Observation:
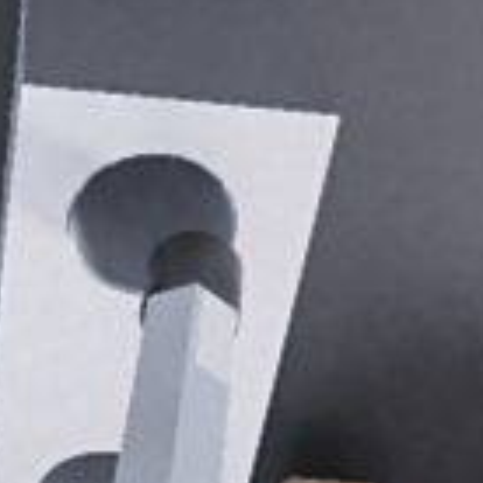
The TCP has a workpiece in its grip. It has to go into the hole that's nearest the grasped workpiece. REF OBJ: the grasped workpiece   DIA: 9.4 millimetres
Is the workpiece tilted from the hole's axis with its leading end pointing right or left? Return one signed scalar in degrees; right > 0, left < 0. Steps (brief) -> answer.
Leading end at (196, 266)
20 mm back along its center line: (178, 393)
If it were straight, that would be at (215, 397)
The difference has a component of 35.7 px left
At about 11.71 px/mm, that's 35.7 / 11.71 = 3.0 mm
Its rear end leans asin(3.0 / 20) = 9° that way, so its leading end points right
So: 9
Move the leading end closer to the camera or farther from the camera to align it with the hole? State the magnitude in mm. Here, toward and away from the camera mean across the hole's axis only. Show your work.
Leading end at (196, 266), hole at (151, 226)
Gap along the axis ≈ 1.7 mm
Pushed straight in, it lands at (194, 256)
Its miss has a component of 35.1 px farther from the camera
Scale that way ≈ 8.5 px/mm
Offset = 35.1 / 8.5 = 4.1 mm
So: closer, 4.1 mm
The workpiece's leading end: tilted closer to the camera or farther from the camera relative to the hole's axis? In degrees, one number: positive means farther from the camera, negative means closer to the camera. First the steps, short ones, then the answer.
If it were straight, the workpiece would be seen about 35° from end-on
It's seen about 34° from end-on
Its rear end leans 35 - 34 = 1° closer to the camera, so its leading end points farther from the camera
So: 1
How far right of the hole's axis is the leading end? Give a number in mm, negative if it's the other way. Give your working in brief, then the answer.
Leading end at (196, 266), hole at (151, 226)
Gap along the axis ≈ 1.7 mm
Pushed straight in, it lands at (194, 256)
Its miss has a component of 39.2 px right
Scale that way ≈ 10.25 px/mm
Offset = 39.2 / 10.25 = 3.8 mm
So: 3.8
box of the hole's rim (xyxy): [70, 155, 232, 292]
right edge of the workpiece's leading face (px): (234, 264)
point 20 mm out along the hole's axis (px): (164, 353)
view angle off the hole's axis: 33°
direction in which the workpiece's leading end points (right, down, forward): [0.16, -0.54, 0.82]
